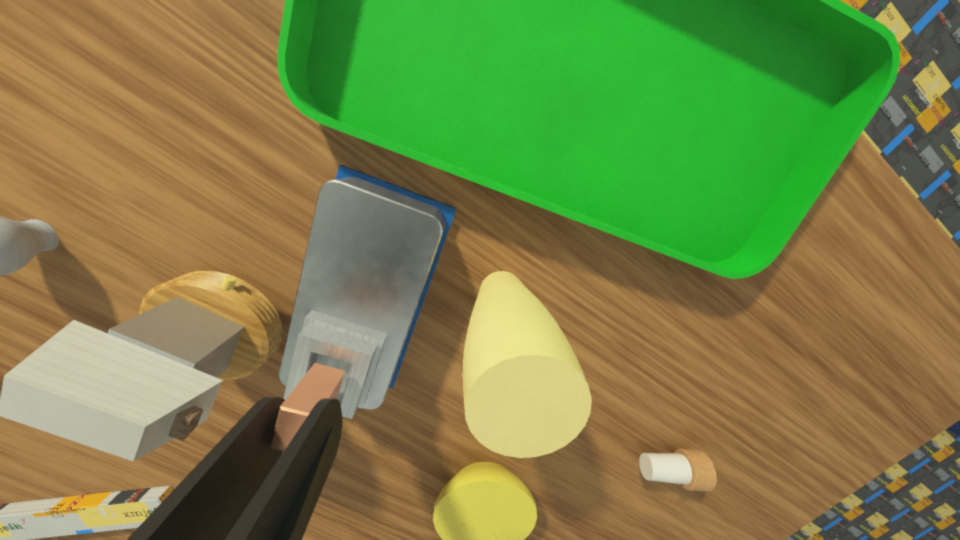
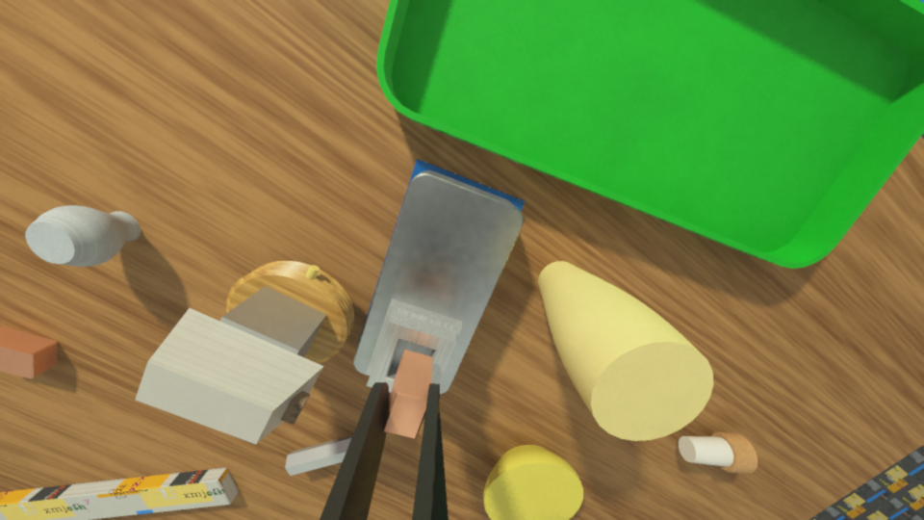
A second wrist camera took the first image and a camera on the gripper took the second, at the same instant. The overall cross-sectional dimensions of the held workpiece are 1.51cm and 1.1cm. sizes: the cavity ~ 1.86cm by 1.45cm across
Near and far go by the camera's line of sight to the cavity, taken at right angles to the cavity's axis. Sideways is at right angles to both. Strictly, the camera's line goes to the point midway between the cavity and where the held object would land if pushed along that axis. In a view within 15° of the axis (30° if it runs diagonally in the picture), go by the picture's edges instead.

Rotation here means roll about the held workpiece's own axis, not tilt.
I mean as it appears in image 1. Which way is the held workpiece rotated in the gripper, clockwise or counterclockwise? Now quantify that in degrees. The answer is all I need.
clockwise, 17°
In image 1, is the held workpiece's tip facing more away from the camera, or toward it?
away
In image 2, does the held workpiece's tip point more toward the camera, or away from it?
away
